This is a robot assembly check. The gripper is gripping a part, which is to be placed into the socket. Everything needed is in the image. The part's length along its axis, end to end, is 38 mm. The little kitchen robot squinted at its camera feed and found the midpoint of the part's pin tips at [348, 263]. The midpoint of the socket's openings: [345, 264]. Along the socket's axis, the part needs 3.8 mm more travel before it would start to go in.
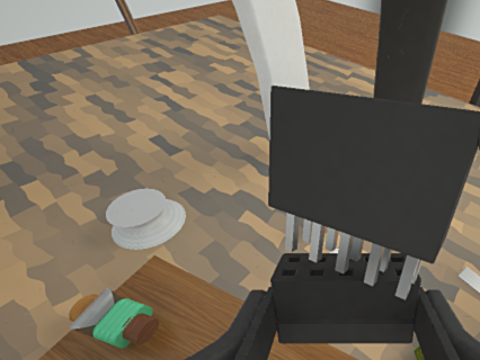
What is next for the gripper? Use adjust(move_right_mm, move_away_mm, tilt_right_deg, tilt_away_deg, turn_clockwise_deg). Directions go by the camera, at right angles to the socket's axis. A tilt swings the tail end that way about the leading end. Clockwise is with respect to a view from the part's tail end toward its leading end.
adjust(-0.8, 6.5, -8, 2, -28)

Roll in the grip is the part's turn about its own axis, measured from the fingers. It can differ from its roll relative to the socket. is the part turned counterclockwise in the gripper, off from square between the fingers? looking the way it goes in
yes

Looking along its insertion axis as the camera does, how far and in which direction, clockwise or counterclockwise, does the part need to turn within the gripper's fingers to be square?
It needs to turn 6° clockwise in the fingers.

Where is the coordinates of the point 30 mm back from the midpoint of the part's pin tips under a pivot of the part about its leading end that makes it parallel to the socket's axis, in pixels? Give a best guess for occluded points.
[349, 143]

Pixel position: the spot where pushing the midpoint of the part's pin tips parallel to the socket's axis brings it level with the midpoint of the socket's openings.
[348, 276]

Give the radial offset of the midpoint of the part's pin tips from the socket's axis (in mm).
7 mm
